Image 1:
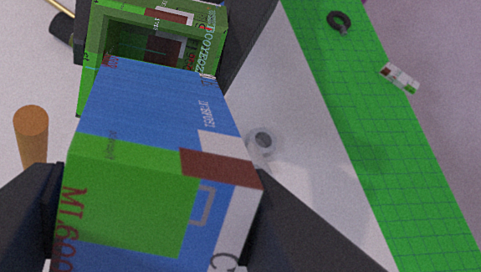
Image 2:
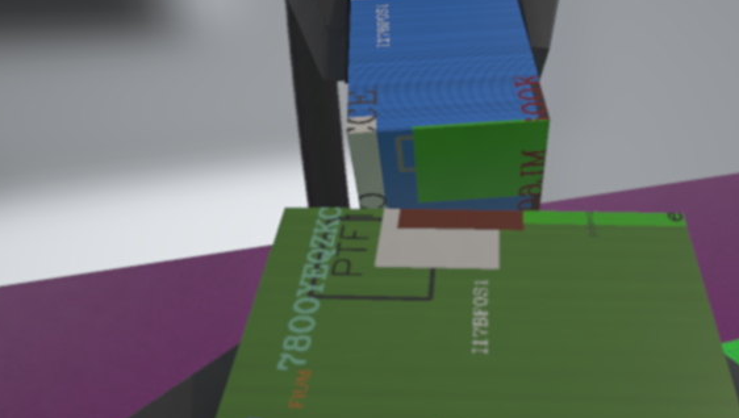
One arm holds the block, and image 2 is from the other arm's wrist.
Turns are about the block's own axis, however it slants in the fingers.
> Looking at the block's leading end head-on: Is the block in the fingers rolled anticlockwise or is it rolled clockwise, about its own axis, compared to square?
anticlockwise
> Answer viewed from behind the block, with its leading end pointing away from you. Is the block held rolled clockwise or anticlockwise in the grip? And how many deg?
11° clockwise
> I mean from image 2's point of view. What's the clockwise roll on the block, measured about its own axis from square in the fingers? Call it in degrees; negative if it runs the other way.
-11
